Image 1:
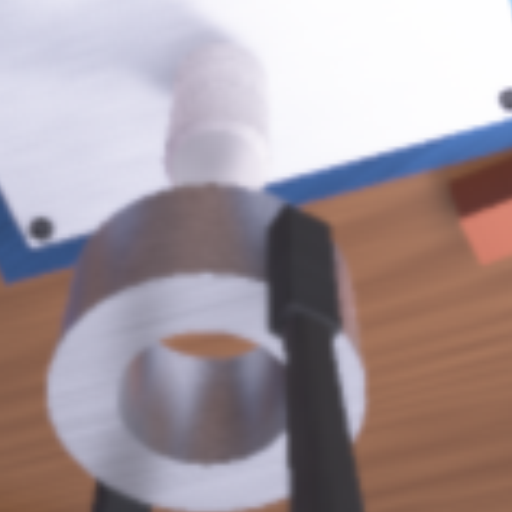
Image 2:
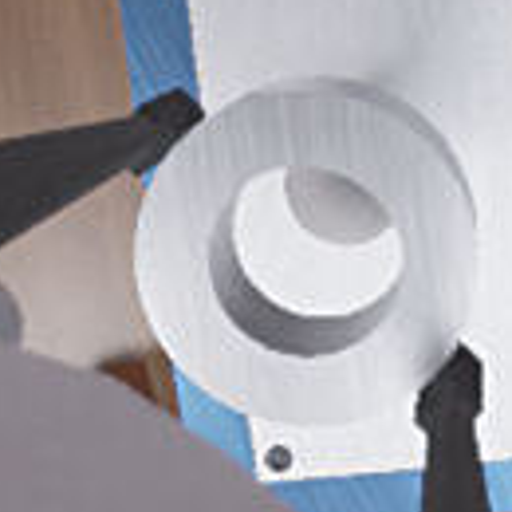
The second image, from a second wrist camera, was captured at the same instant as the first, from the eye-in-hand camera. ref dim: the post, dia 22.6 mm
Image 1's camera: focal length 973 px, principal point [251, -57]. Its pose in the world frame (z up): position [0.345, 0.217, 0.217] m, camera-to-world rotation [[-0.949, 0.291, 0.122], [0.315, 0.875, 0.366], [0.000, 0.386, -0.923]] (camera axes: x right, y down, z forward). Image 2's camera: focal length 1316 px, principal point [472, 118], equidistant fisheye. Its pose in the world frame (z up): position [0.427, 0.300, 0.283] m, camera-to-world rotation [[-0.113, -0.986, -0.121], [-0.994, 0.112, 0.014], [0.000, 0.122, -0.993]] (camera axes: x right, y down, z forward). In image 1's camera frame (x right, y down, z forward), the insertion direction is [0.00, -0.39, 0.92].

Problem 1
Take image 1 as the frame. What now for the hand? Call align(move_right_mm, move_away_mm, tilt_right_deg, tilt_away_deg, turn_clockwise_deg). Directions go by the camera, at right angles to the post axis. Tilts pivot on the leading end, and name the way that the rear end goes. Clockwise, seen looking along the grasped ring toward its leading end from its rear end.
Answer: align(-0.2, 0.0, 0, 0, 0)
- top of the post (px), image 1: [217, 168]
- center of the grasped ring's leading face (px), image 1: [211, 298]
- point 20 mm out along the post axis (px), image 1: [214, 232]
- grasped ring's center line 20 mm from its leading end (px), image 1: [207, 393]
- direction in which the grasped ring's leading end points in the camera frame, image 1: [0.00, -0.38, 0.92]
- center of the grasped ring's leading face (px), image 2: [321, 230]
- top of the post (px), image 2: [344, 187]
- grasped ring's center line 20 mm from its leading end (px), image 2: [305, 261]
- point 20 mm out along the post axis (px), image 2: [332, 208]
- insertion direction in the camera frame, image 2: [0.00, -0.12, 0.99]
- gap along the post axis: 37 mm
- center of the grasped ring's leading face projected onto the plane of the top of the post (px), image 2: [344, 188]
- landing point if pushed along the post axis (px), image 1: [218, 168]
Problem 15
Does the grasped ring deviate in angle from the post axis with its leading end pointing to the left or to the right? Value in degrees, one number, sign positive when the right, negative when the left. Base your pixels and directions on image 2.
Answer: 0
